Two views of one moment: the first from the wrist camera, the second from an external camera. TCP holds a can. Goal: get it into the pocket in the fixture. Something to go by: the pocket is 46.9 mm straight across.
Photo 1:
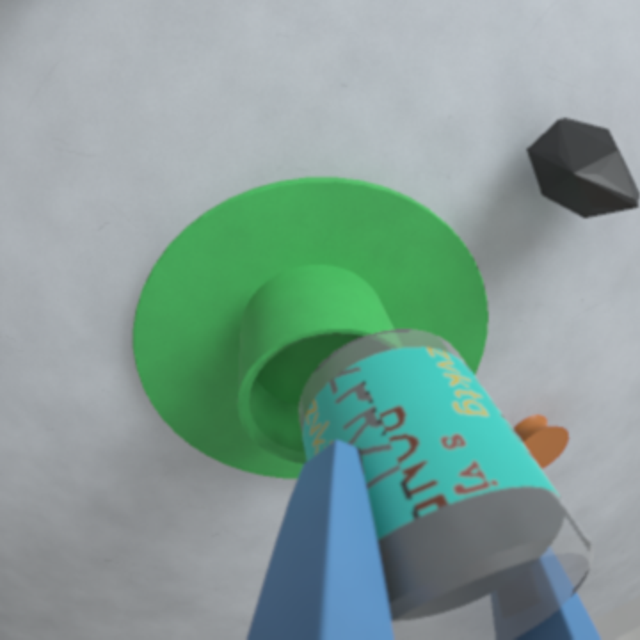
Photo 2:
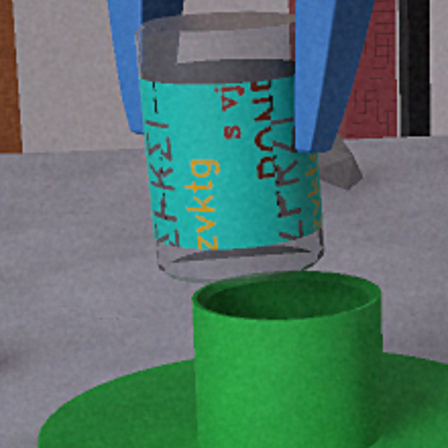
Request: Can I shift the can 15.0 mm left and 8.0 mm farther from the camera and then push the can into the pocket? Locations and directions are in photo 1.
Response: Not yet. Swing the can's rear end 2.4° left, pivoting on its leading end. Then make that move, and guide it straight in.
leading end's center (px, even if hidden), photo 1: (383, 397)
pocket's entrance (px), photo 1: (329, 404)
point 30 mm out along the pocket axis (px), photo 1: (344, 478)
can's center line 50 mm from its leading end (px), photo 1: (449, 548)
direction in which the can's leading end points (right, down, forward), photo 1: [-0.12, -0.27, 0.95]
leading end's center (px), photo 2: (242, 263)
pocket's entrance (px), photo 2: (287, 294)
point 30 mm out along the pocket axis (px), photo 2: (284, 193)
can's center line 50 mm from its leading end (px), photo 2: (227, 86)
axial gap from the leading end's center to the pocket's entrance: 12.7 mm
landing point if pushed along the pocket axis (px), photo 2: (243, 307)
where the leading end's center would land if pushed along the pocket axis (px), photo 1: (373, 370)
